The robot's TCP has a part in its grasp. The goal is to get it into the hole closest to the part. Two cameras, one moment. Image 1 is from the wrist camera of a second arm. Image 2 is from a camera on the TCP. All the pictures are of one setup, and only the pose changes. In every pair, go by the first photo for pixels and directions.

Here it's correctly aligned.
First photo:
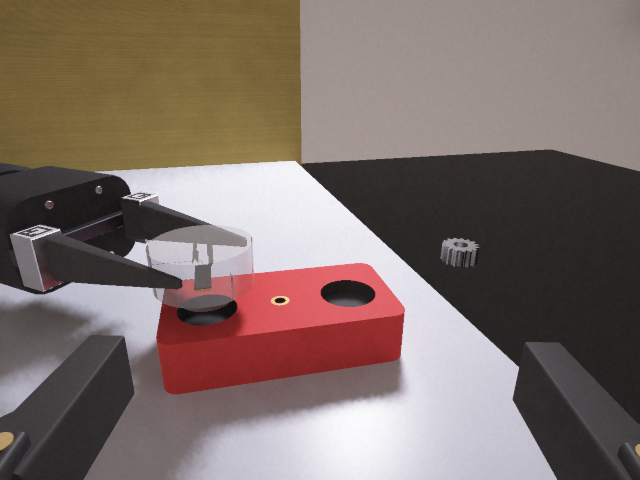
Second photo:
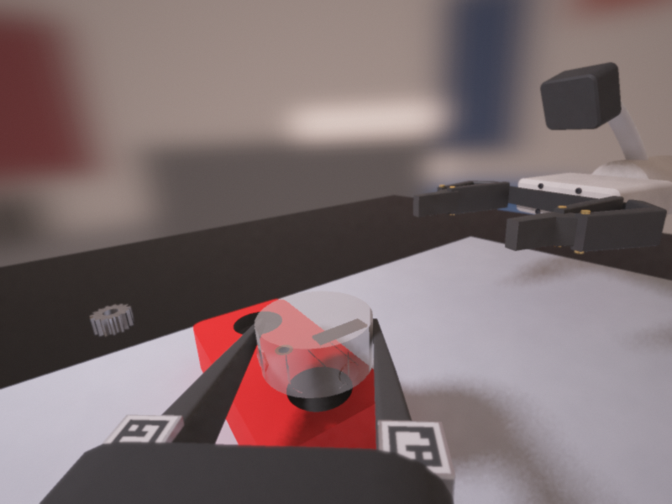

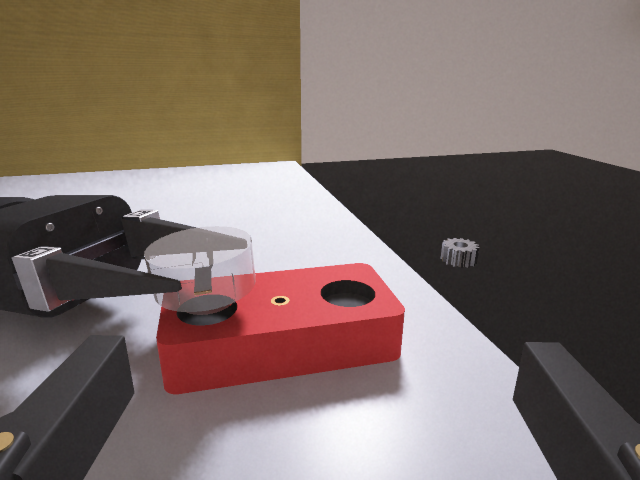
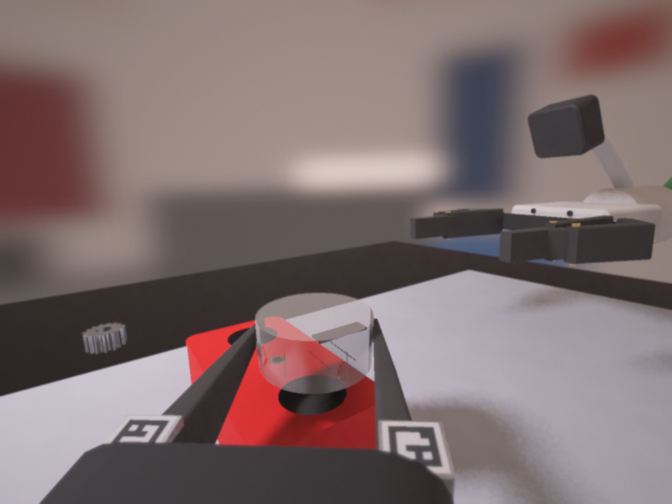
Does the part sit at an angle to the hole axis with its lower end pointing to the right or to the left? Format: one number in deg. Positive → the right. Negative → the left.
3.1
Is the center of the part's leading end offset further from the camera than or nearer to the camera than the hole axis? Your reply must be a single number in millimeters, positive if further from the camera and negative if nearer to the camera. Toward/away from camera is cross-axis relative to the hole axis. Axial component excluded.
-3
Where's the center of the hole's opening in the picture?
(207, 308)
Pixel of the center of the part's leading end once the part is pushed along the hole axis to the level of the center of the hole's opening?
(209, 311)

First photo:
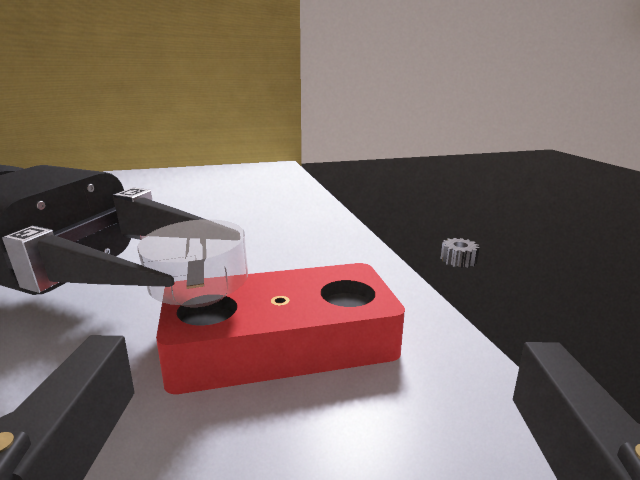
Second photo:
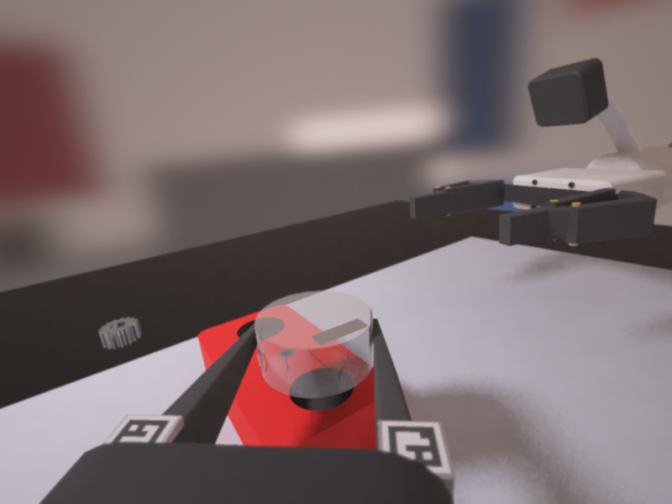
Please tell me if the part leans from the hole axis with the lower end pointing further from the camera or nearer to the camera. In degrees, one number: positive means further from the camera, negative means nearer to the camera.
1.4
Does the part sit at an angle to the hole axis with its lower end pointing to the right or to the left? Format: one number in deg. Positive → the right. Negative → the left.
2.7
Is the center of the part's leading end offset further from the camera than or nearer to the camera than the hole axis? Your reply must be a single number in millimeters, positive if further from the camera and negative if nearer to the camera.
2
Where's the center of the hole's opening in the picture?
(207, 308)
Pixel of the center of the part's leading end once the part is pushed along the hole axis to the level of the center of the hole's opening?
(202, 307)

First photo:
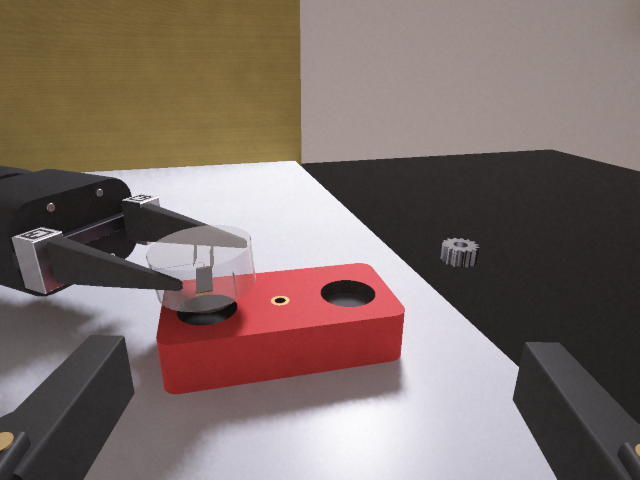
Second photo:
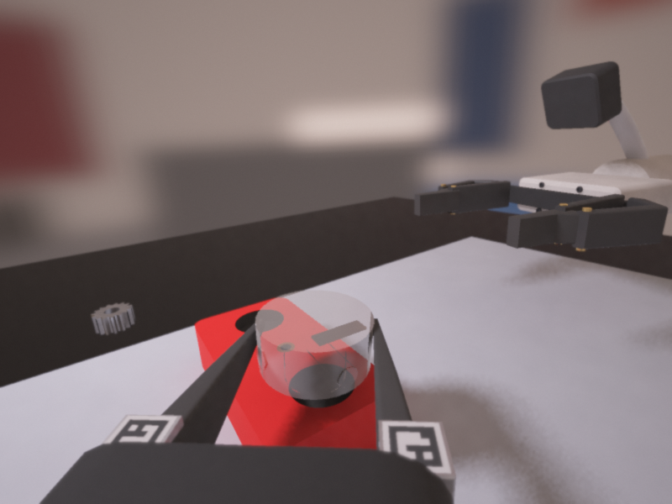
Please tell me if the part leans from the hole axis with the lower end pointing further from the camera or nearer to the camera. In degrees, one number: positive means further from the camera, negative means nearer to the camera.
1.7
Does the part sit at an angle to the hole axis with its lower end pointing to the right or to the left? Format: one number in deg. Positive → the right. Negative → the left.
4.5
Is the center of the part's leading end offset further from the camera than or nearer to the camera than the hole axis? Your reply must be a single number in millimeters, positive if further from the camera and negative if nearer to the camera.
2
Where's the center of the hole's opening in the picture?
(207, 308)
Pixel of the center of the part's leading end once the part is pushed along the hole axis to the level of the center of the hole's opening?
(211, 306)

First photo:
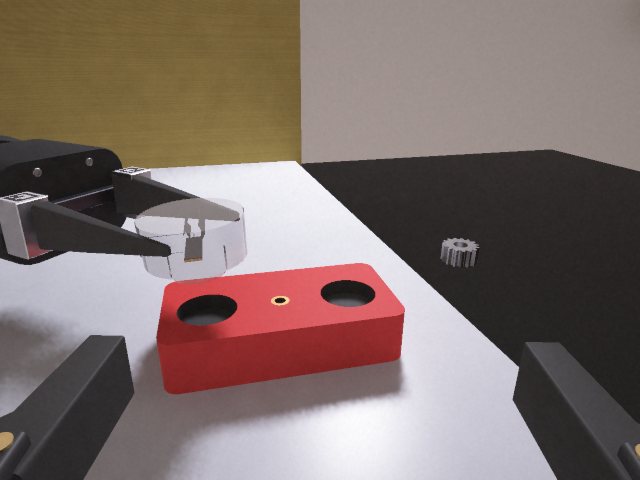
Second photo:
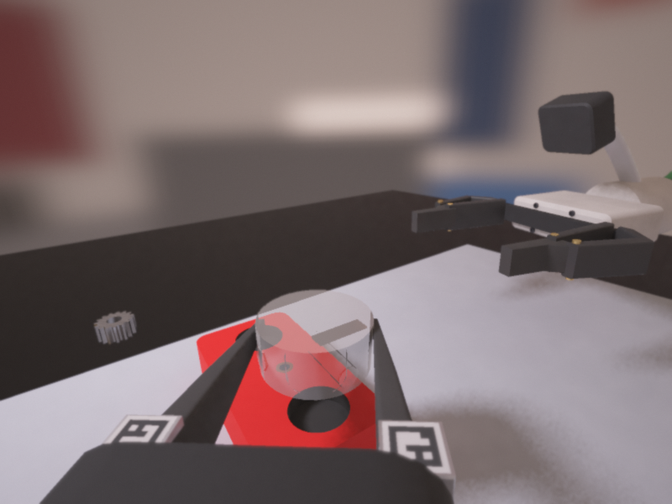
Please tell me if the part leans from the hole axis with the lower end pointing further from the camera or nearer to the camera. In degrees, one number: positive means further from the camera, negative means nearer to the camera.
0.3
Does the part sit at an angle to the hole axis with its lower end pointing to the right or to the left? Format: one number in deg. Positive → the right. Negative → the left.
2.2
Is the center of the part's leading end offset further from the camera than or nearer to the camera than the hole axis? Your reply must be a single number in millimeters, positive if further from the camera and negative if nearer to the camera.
2
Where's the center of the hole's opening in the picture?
(207, 308)
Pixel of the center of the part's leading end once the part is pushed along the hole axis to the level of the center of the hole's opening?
(203, 308)
